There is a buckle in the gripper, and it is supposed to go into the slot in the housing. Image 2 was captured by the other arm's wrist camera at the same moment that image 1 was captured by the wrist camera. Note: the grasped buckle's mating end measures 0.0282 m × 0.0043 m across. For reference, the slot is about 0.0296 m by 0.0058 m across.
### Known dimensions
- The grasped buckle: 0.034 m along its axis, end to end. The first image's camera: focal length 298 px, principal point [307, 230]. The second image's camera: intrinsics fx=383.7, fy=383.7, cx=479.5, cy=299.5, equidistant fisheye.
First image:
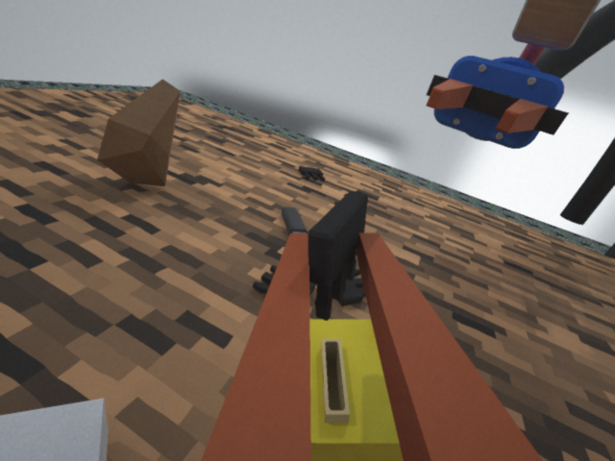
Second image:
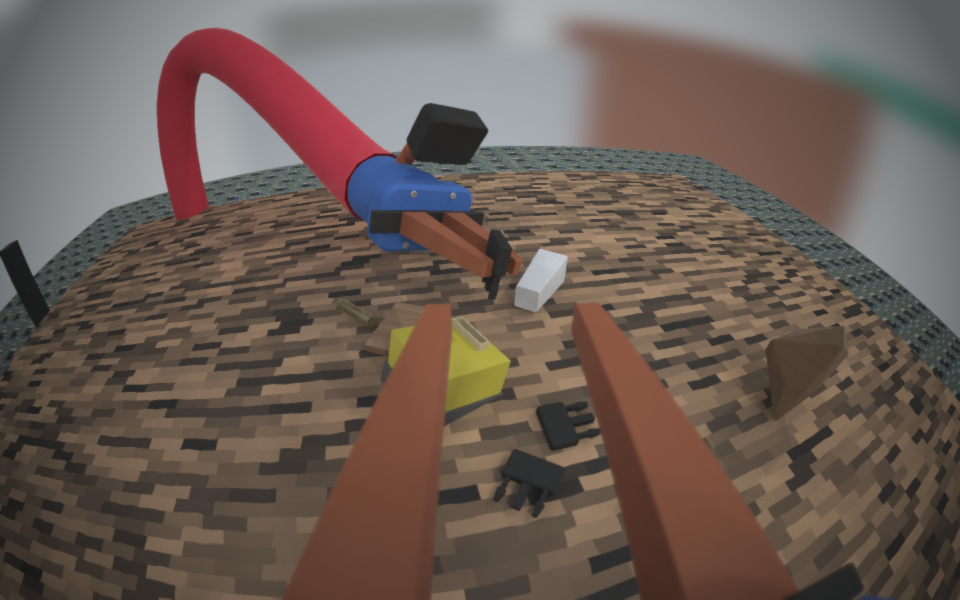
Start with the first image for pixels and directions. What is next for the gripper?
Turn the buckle 28° anticlockwise, as seen from its rear end. Move the buckle 1.1 mm to the right and 6.7 mm toward the viewer. Then push it straight in.
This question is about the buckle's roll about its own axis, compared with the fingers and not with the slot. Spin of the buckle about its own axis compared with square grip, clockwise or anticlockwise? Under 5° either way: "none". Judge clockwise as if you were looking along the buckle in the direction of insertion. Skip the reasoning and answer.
clockwise
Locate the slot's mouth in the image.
[334, 372]
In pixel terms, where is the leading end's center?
[336, 295]
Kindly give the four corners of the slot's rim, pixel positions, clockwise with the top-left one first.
[324, 341], [338, 341], [345, 410], [329, 410]
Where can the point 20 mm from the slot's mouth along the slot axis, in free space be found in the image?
[336, 337]
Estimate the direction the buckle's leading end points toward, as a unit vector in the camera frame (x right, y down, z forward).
[0.01, 0.86, 0.51]
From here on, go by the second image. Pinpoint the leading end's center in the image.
[488, 289]
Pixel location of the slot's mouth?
[470, 330]
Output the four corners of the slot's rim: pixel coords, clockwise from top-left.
[455, 319], [461, 317], [487, 341], [480, 343]
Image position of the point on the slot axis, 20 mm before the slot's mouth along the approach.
[476, 303]
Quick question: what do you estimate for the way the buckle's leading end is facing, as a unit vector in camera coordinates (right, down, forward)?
[-0.21, 0.88, 0.43]
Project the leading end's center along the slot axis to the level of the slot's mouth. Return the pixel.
[476, 335]
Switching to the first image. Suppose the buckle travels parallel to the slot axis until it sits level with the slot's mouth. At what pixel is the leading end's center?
[332, 357]
